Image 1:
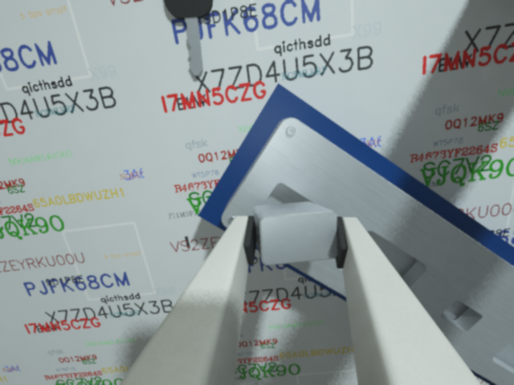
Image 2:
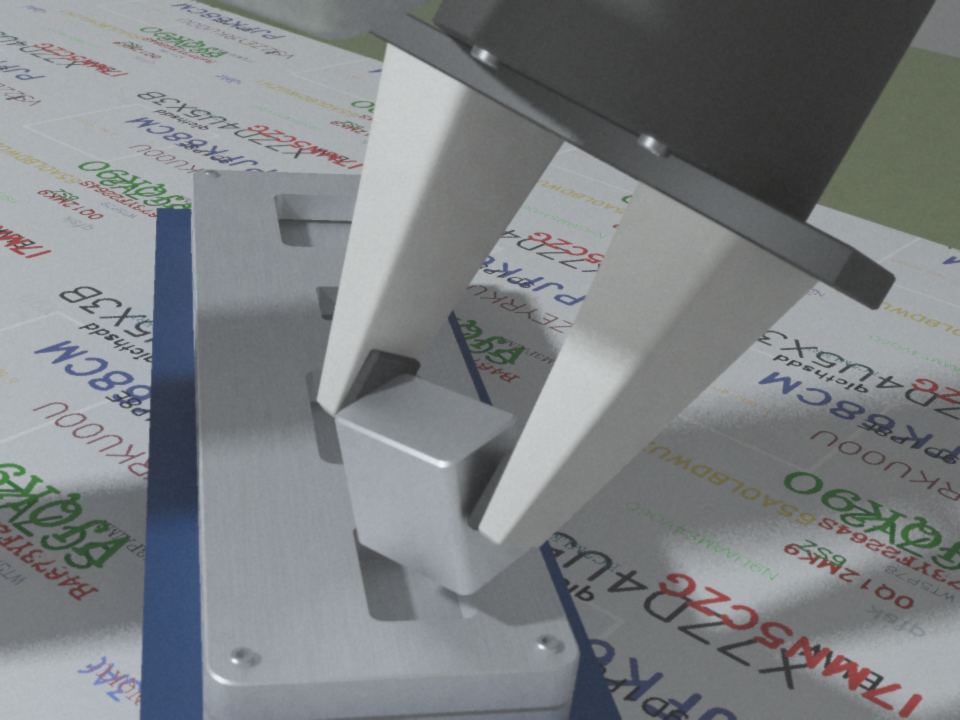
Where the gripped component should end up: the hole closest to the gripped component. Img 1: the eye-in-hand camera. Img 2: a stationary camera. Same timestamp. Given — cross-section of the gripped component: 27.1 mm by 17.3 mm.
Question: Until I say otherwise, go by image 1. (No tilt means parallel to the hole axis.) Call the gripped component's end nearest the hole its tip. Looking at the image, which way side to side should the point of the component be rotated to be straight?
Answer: Right
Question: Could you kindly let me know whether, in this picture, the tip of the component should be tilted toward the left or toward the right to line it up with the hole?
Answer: The tip should be tilted toward the right.
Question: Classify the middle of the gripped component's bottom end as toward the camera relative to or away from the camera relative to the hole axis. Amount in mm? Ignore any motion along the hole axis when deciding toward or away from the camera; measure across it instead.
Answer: Away, 1 mm
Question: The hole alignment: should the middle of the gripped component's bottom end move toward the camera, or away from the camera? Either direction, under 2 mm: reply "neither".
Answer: neither
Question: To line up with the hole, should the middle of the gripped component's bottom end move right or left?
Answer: Right
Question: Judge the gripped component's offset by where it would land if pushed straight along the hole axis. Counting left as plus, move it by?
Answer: -5 mm
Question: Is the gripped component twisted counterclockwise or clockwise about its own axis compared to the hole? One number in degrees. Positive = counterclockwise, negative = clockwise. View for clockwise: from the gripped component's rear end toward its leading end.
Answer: 36
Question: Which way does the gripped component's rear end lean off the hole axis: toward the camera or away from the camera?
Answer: Toward
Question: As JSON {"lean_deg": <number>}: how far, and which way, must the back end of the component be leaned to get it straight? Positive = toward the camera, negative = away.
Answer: {"lean_deg": -9}
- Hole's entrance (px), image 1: (292, 212)
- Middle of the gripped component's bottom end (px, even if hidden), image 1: (283, 222)
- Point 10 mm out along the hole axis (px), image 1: (295, 220)
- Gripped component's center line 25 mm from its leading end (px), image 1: (299, 237)
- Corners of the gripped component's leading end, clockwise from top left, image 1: (253, 206), (311, 202), (312, 237), (256, 242)
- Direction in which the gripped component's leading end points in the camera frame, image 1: [-0.10, -0.09, 0.99]
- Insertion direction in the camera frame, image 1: [0.02, -0.27, 0.96]
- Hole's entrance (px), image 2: (412, 569)
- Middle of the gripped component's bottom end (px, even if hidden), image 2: (444, 544)
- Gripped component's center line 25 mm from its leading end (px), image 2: (424, 421)
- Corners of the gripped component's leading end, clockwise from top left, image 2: (359, 542), (424, 496), (532, 546), (467, 597)
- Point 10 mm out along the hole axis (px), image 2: (417, 521)
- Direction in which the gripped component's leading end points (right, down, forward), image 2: [0.12, 0.87, 0.49]
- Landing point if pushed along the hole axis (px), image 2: (440, 578)
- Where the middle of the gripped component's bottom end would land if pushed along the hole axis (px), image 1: (282, 216)
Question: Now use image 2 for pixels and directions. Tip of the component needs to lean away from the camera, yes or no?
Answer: No
